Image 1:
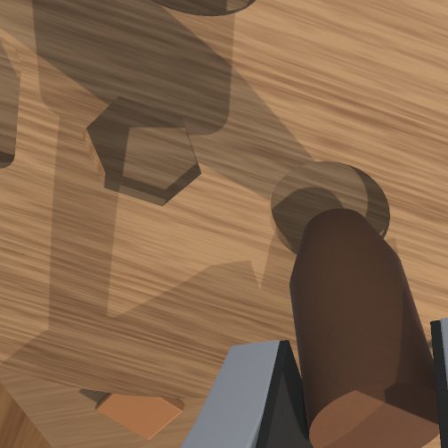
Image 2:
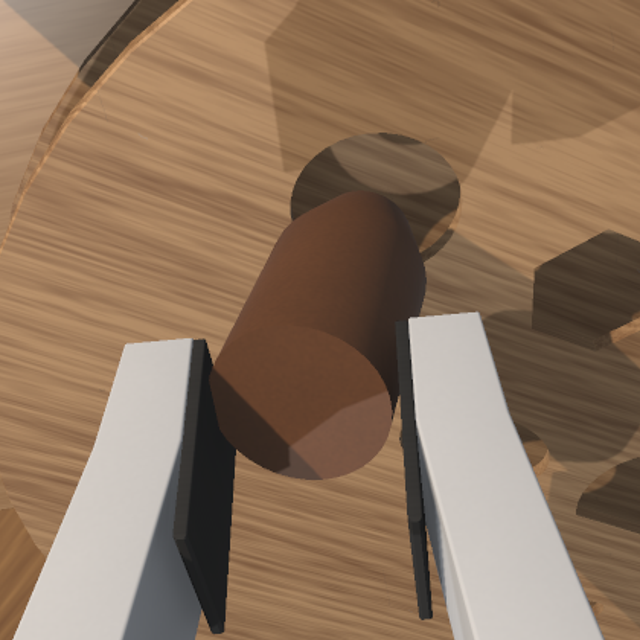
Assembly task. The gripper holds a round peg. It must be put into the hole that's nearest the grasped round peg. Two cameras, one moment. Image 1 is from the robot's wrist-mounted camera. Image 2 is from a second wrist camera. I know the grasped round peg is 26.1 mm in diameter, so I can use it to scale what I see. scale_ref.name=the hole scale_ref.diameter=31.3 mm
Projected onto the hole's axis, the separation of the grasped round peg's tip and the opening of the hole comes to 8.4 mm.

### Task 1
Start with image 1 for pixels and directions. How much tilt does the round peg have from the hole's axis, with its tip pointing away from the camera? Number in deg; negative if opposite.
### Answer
-6

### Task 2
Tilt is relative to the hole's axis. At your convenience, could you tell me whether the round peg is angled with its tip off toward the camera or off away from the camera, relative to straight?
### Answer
Toward

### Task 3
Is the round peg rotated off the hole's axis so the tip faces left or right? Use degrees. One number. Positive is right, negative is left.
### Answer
-14

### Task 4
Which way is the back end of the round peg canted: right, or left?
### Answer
It's canted right.
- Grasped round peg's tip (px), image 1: [336, 234]
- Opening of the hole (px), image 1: [328, 215]
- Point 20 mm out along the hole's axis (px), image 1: [321, 261]
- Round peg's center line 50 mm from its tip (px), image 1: [377, 413]
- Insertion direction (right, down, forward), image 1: [0.08, -0.52, 0.85]
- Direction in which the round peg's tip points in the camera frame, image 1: [-0.15, -0.63, 0.76]
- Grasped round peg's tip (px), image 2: [364, 234]
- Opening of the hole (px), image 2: [376, 208]
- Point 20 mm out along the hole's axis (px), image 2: [381, 277]
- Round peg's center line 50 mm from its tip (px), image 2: [302, 395]
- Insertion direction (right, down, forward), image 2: [-0.02, -0.71, 0.70]
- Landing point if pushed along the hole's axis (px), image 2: [362, 206]
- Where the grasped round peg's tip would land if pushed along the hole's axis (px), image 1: [338, 216]

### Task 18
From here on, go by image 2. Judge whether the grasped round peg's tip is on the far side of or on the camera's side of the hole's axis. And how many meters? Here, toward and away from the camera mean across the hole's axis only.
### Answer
Camera's side, 0.0006 m
